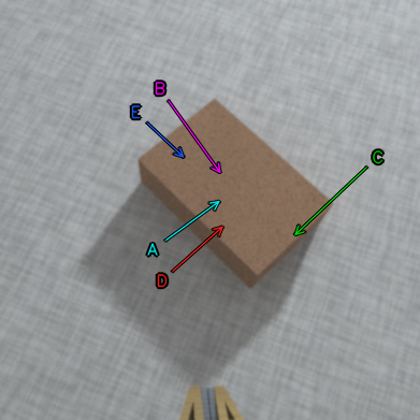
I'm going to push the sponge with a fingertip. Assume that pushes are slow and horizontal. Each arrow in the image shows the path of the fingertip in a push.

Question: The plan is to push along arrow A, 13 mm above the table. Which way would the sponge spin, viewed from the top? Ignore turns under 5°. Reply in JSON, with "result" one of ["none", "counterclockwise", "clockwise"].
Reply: {"result": "none"}
